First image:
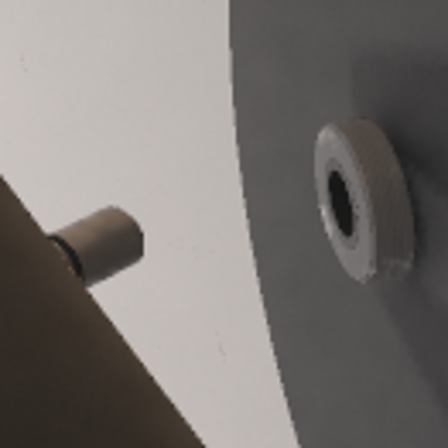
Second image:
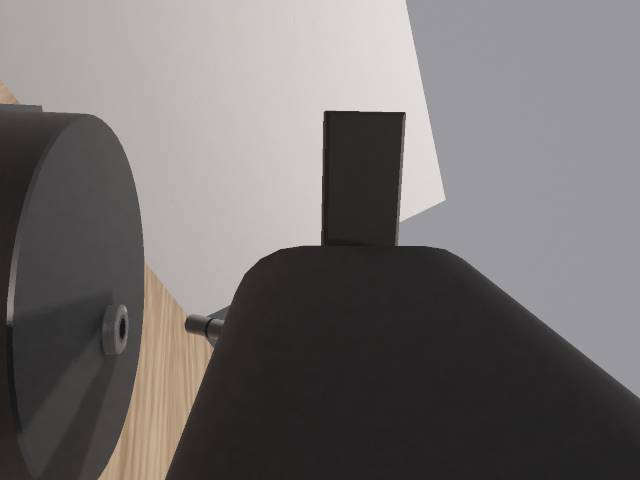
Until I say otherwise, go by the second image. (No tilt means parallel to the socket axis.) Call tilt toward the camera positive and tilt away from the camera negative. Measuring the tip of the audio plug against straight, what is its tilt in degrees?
-31°

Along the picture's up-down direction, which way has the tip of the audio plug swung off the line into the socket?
Upward

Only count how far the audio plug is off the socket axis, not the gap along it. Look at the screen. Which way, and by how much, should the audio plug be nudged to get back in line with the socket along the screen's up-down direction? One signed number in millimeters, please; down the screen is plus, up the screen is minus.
+0.8 mm

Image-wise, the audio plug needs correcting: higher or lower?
Lower

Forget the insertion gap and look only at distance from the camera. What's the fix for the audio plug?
Move it toward the camera.

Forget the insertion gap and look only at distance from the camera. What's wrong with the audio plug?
Too far from the camera.

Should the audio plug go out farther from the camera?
No
